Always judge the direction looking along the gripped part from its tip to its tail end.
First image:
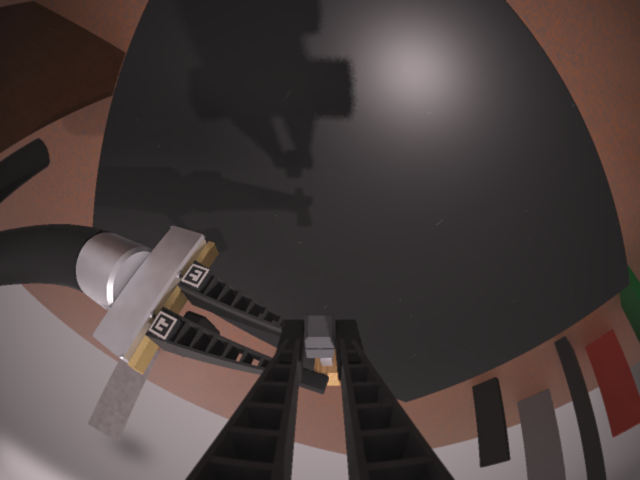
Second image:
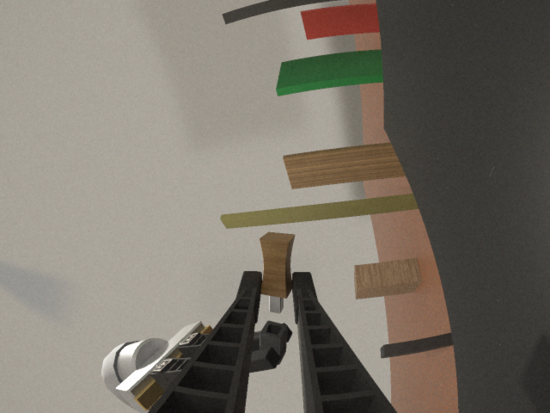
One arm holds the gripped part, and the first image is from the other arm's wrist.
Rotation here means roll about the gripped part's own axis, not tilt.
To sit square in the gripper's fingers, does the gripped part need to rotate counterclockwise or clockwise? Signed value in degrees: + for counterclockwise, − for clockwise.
-17
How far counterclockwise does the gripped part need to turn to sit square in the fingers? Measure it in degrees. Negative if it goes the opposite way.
-17
